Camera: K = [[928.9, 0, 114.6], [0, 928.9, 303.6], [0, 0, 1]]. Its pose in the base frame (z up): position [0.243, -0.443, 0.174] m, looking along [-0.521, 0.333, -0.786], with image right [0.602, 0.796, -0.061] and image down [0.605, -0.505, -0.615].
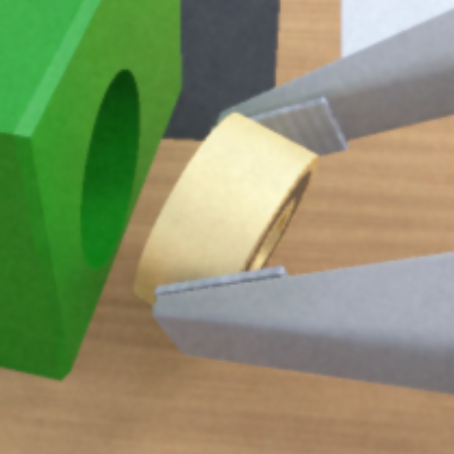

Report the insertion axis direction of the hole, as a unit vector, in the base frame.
[-0.81, -0.59, 0.00]

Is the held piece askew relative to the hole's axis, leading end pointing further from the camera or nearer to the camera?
further

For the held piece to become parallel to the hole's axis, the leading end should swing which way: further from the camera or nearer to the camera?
nearer

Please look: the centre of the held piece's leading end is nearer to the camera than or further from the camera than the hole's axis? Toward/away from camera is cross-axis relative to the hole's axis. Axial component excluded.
nearer

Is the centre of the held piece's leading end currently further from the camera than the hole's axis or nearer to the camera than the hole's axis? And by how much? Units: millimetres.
nearer, 5 mm

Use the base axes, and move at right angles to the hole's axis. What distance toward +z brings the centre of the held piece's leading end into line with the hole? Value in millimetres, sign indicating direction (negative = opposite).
0

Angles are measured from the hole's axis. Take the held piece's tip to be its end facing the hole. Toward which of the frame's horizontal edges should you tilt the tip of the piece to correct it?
Toward the bottom edge

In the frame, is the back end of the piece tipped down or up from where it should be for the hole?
down

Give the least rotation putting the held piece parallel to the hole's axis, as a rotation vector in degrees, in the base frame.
[7, -9, 15]

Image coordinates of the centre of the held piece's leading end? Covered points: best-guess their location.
(188, 206)

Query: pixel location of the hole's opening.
(112, 171)

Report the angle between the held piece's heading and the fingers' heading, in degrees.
42.6 degrees

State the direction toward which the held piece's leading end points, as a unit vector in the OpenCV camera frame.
[-0.84, -0.50, 0.20]

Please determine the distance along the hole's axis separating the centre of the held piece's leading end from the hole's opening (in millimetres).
19 mm

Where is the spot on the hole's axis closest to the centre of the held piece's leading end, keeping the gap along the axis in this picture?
(195, 185)

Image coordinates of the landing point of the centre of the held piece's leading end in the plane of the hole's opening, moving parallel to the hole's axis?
(104, 192)
